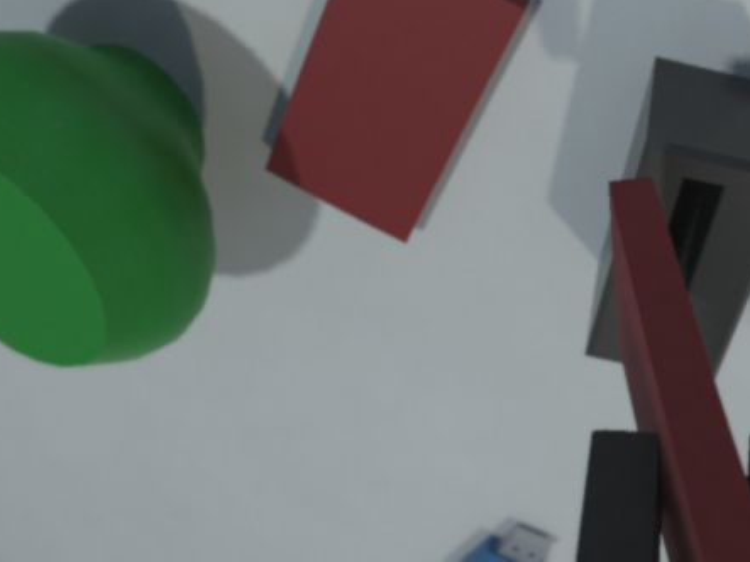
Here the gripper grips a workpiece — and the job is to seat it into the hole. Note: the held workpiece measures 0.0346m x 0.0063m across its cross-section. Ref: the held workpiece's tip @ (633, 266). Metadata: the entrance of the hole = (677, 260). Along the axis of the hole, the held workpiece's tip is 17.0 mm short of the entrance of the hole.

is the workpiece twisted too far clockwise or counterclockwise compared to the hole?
counterclockwise

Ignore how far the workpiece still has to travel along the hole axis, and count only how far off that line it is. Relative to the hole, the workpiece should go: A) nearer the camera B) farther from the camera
B

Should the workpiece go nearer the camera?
No

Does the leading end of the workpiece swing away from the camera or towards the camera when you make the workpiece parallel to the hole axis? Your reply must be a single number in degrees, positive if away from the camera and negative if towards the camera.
1

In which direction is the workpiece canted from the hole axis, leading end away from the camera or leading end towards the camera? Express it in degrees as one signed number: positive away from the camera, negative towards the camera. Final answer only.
-1

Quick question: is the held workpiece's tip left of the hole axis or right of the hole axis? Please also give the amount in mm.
left, 7.1 mm

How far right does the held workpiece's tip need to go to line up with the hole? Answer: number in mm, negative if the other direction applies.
7.1

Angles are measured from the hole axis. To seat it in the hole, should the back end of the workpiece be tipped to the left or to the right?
left

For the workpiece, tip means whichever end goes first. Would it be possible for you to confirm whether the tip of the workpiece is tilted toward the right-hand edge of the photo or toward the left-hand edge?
It is tilted toward the left-hand edge.
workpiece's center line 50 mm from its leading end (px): (706, 542)
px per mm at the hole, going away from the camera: 4.3
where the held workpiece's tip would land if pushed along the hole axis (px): (640, 202)
